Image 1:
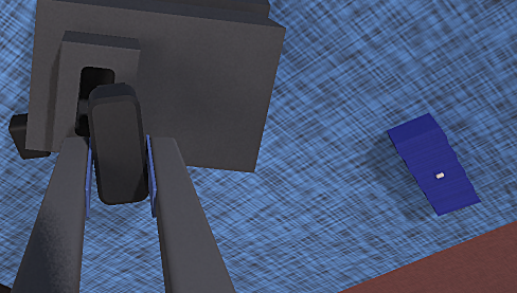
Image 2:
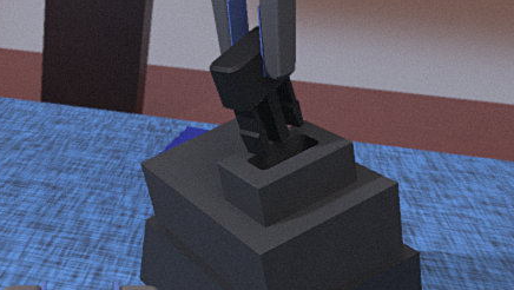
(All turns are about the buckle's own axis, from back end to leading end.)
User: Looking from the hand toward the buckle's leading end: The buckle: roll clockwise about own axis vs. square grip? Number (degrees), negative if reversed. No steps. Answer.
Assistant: -6.9
